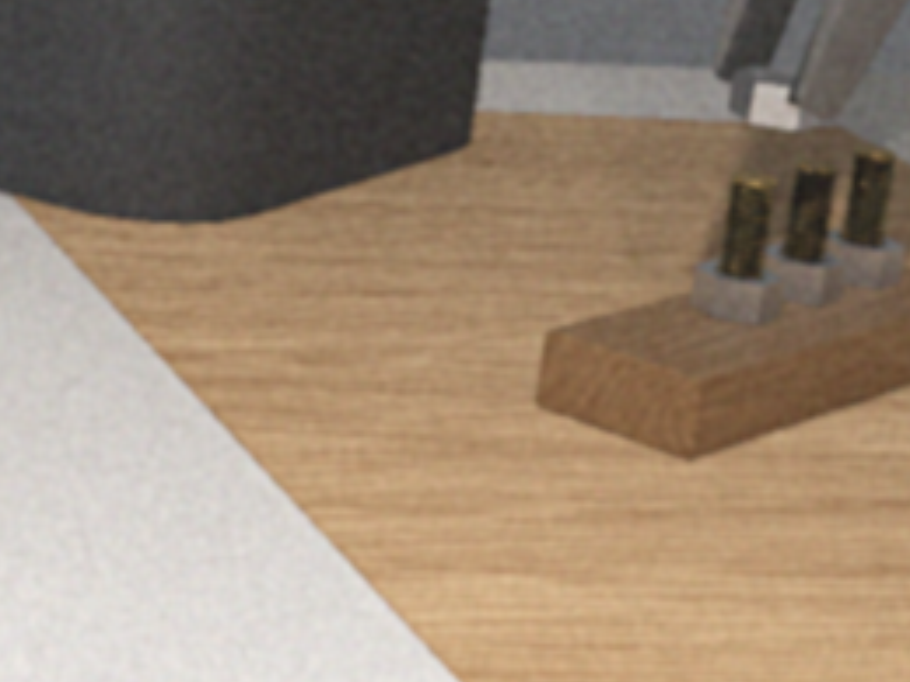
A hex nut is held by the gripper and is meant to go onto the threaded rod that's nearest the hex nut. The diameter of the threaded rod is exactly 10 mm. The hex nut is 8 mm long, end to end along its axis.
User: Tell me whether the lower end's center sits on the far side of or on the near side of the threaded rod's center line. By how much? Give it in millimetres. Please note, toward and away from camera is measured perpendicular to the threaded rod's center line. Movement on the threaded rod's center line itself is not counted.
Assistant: Unclear from this view: probably between 8 mm to the near side and 6 mm to the far side. I'd look again from closer, or from another side.
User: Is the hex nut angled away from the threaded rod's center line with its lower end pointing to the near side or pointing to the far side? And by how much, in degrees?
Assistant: 2° to the far side
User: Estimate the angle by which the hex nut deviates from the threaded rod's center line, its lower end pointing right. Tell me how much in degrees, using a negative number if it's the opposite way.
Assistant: -2
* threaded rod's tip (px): [754, 177]
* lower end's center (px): [772, 118]
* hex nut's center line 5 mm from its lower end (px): [776, 94]
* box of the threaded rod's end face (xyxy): [730, 170, 777, 183]
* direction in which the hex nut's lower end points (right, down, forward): [-0.14, 0.97, 0.18]
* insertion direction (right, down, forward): [-0.12, 0.98, 0.15]
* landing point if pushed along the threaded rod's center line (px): [762, 185]
